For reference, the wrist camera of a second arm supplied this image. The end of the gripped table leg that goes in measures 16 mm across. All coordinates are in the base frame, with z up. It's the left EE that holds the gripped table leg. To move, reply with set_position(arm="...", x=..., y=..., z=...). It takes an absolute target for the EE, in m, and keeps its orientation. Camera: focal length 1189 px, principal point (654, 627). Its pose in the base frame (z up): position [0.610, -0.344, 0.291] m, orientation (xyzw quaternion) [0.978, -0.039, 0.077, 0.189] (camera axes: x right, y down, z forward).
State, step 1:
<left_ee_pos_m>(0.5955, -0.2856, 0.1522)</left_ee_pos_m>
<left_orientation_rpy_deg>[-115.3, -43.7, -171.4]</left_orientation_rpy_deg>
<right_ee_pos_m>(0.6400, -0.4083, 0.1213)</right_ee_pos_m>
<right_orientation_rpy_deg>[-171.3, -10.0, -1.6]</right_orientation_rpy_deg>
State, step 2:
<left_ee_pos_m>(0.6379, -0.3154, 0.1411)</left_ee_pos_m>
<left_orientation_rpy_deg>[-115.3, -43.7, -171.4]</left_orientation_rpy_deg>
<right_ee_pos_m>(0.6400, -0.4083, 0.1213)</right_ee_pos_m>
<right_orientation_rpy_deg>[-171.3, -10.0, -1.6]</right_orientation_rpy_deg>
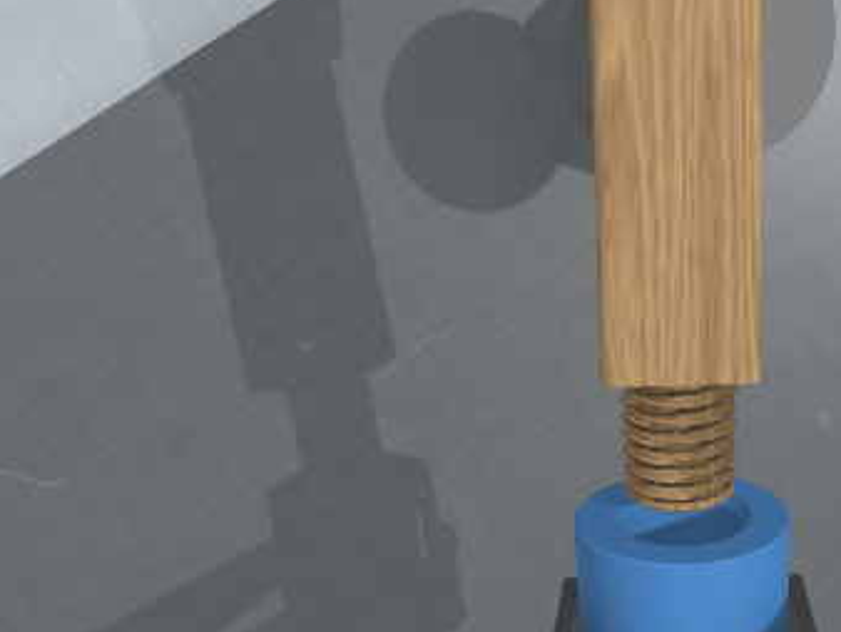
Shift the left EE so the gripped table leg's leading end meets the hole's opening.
set_position(arm="left", x=0.6381, y=-0.3191, z=0.1408)
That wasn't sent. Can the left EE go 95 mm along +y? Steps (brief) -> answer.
Now at (0.6379, -0.3154, 0.1411)
Move by (0.0000, 0.0950, 0.0000)
x: 0.6379 + 0.0000 = 0.6379
y: -0.3154 + 0.0950 = -0.2204
z: 0.1411 + 0.0000 = 0.1411
=> set_position(arm="left", x=0.6379, y=-0.2204, z=0.1411)
